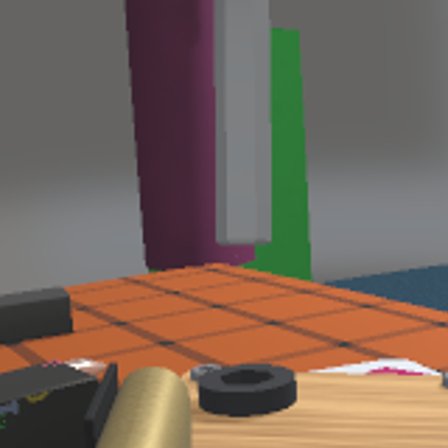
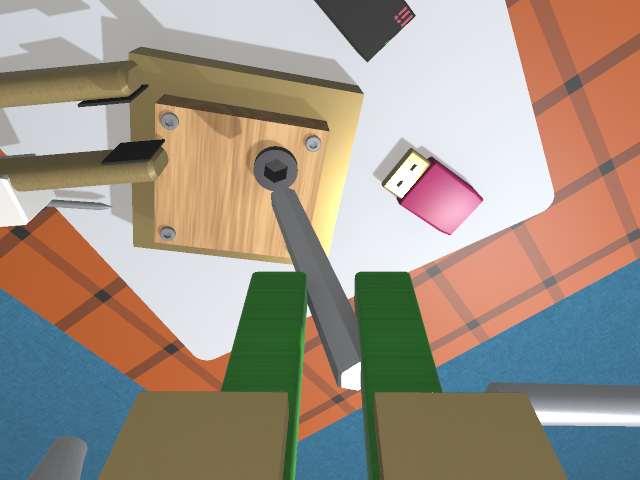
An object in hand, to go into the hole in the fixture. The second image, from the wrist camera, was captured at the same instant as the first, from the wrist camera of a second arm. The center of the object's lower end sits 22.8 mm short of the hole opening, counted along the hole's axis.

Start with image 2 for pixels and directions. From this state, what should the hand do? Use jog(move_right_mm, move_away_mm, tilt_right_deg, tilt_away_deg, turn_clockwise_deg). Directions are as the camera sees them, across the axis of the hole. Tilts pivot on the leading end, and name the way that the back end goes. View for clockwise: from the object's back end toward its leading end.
jog(-2.8, -0.5, -11, -1, 11)
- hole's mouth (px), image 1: [246, 377]
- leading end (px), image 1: [244, 244]
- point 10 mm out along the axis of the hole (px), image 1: [242, 320]
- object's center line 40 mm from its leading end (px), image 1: [241, 20]
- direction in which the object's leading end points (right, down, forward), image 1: [0.01, 0.99, 0.15]
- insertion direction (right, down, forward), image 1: [0.06, 0.94, 0.33]
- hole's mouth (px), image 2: [275, 171]
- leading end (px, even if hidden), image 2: [282, 197]
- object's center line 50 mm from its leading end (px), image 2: [319, 282]
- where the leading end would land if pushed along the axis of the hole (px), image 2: [282, 172]
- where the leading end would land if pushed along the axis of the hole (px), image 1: [251, 372]
